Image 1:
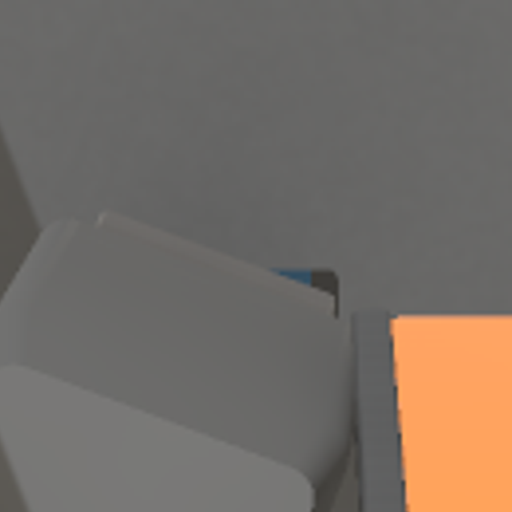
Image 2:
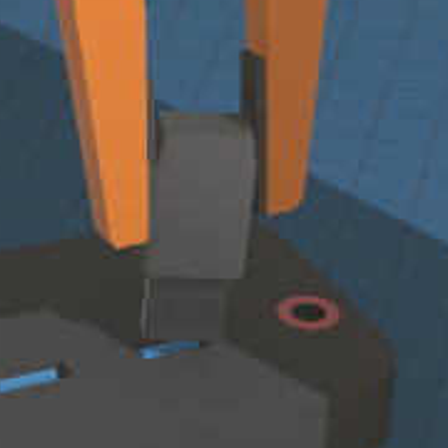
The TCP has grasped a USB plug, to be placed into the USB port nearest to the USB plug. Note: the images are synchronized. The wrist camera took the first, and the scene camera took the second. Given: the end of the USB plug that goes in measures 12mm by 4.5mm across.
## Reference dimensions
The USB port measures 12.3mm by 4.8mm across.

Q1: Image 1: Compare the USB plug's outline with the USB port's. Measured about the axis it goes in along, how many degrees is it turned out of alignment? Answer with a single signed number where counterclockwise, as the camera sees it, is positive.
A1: -21 degrees

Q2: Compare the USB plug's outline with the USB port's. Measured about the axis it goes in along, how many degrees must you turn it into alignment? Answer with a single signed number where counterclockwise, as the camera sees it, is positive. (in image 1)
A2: +21 degrees

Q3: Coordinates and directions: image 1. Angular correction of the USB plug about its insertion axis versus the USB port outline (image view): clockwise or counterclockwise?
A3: counterclockwise

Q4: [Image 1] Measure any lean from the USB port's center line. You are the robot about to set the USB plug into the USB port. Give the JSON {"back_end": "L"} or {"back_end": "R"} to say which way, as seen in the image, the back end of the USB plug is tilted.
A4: {"back_end": "L"}

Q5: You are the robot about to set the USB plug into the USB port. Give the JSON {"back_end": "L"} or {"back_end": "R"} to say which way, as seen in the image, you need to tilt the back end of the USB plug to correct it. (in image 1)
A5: {"back_end": "R"}

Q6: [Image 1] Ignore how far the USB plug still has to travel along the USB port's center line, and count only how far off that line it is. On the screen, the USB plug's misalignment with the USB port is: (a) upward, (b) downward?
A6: (a) upward

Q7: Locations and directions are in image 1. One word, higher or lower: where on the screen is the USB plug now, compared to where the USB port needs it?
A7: higher

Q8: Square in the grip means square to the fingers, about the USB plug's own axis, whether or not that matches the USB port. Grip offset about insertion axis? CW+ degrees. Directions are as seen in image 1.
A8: +21°
